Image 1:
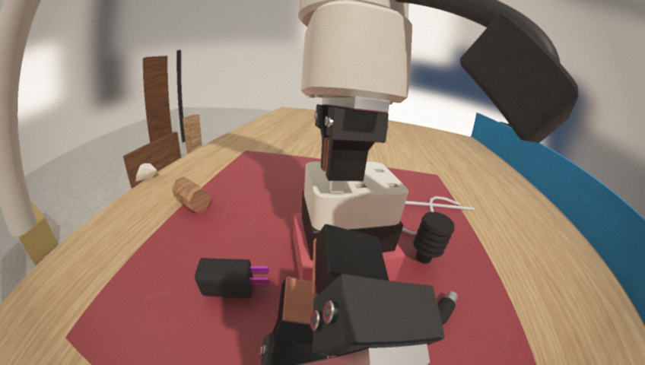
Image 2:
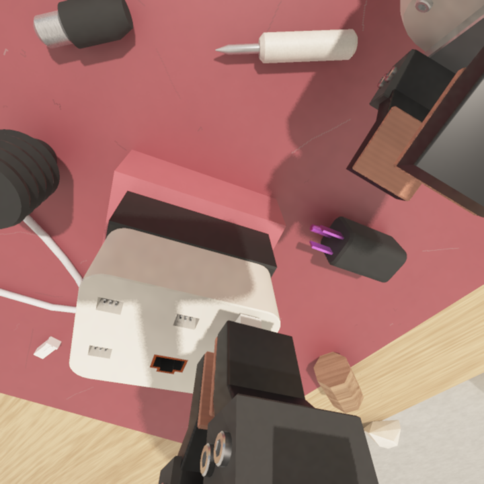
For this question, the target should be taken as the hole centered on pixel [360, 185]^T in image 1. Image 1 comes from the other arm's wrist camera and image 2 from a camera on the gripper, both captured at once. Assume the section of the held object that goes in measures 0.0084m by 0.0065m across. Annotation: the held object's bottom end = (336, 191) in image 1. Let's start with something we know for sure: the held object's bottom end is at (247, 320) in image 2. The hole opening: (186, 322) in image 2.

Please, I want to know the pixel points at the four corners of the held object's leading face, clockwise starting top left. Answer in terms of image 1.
(329, 189), (340, 189), (343, 193), (331, 193)

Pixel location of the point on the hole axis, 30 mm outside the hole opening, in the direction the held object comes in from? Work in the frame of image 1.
(366, 148)

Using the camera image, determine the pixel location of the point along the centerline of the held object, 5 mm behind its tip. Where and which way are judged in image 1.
(336, 184)

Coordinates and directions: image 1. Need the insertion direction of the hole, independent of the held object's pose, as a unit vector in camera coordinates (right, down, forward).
[-0.08, 0.89, 0.46]

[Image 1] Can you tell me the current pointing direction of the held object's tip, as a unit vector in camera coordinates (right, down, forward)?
[-0.07, 0.94, 0.34]

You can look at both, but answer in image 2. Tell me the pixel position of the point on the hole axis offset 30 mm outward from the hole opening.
(177, 400)

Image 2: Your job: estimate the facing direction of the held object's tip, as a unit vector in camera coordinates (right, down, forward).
[0.00, -0.65, 0.76]

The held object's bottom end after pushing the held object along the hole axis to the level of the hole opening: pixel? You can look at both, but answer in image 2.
(247, 318)

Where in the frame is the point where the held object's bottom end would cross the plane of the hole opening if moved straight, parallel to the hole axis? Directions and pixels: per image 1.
(336, 192)

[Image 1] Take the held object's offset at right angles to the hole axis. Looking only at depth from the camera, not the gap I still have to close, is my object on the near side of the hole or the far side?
It's on the near side.

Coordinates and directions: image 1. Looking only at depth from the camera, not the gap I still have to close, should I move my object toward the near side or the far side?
Toward the far side.

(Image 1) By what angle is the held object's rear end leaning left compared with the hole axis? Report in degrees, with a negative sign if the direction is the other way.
2

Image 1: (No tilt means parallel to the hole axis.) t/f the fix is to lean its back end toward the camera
true

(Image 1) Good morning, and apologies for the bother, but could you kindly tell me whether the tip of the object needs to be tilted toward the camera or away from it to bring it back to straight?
Away

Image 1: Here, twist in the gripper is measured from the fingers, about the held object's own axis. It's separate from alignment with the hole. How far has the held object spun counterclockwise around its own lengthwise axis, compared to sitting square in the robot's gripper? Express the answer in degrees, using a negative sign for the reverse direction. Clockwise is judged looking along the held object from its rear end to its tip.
0
